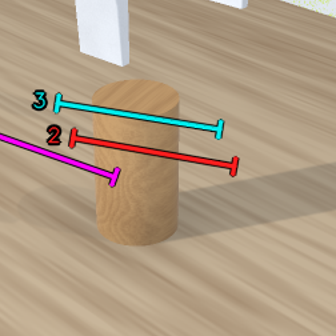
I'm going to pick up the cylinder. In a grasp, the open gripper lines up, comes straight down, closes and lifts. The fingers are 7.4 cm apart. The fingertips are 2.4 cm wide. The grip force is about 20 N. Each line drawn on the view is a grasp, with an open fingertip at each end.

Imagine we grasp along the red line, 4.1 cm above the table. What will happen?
It's held firmly, and lifts cleanly.
